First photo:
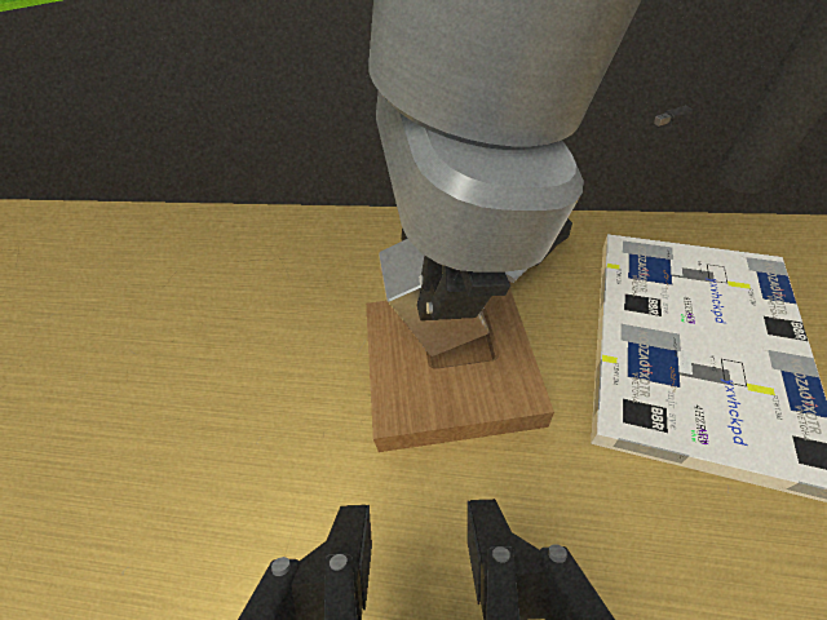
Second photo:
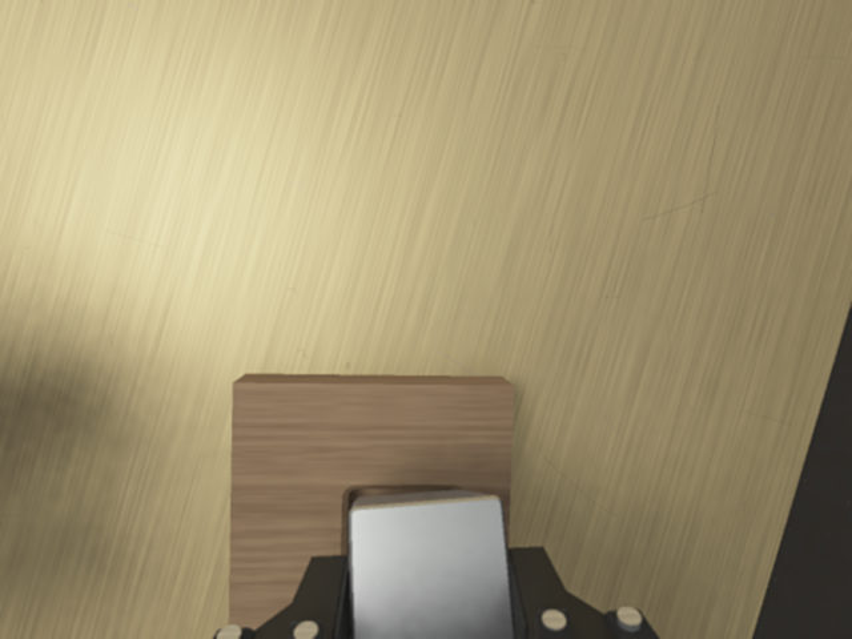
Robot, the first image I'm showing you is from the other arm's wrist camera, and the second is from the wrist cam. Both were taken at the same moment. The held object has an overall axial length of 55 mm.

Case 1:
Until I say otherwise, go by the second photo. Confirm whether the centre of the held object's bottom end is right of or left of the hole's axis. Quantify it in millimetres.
right, 3.1 mm

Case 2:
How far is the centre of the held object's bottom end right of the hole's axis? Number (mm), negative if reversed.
3.1
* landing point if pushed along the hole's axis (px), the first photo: (453, 332)
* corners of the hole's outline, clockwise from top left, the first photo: (423, 316), (482, 307), (496, 357), (432, 366)

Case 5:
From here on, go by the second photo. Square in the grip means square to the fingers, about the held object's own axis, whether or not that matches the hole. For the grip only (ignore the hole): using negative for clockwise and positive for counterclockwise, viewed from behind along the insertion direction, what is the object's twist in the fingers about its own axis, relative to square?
2°
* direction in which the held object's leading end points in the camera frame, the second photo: [-0.11, 0.29, 0.95]
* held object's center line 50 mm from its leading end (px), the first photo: (418, 267)

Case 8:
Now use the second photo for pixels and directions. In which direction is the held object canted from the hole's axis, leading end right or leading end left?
left

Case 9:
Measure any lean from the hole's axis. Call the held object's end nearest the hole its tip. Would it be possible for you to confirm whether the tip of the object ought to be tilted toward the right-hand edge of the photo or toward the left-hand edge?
It ought to be tilted toward the right-hand edge.
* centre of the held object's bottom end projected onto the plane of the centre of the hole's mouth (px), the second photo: (411, 537)
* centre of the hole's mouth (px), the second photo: (402, 545)

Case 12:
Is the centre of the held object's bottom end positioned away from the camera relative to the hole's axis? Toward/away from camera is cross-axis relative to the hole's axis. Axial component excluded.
no
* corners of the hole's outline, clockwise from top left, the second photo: (348, 491), (459, 490), (456, 598), (345, 601)
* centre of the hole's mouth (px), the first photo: (458, 335)
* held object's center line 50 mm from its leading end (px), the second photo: (429, 582)

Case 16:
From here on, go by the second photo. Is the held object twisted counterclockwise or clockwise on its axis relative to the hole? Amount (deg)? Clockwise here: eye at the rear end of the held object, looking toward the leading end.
counterclockwise, 4°

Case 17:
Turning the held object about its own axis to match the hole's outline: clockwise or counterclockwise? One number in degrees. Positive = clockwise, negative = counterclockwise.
4

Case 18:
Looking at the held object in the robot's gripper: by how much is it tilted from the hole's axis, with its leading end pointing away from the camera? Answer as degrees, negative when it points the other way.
19

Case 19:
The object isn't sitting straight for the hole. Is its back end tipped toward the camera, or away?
Toward
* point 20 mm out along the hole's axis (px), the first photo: (458, 314)
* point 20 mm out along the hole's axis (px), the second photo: (405, 576)
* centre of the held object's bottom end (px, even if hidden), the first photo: (452, 321)
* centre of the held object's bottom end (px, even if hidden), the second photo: (413, 553)
